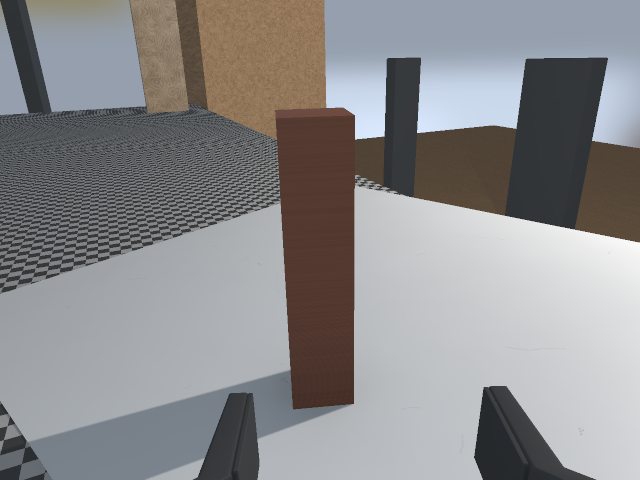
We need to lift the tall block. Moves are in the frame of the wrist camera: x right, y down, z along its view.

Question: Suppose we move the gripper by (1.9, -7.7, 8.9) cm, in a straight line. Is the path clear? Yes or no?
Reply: No
